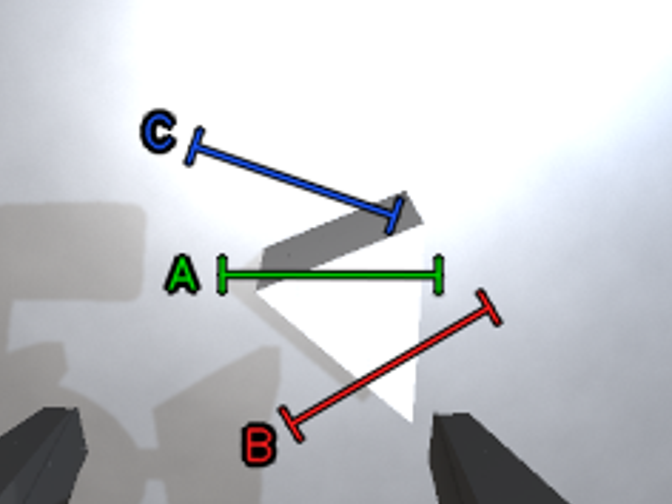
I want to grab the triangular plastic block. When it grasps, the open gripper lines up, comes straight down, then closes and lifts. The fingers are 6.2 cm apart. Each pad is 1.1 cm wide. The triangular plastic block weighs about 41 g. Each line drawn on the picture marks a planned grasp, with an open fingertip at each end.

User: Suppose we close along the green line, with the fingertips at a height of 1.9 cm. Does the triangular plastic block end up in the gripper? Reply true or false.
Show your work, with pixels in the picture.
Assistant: Open fingertips: [222, 274] and [438, 275]
Way in: clear.
The fingers overlap it by 1.5 cm from their tips.
Width at the pads: 4.3 cm
Once gripped, the pads press on it head-on.
Weight: about 41 g
Center of mass: [361, 293], 1.1 cm horizontally from the middle of where it's gripped
The pads can hold that.
Answer: true
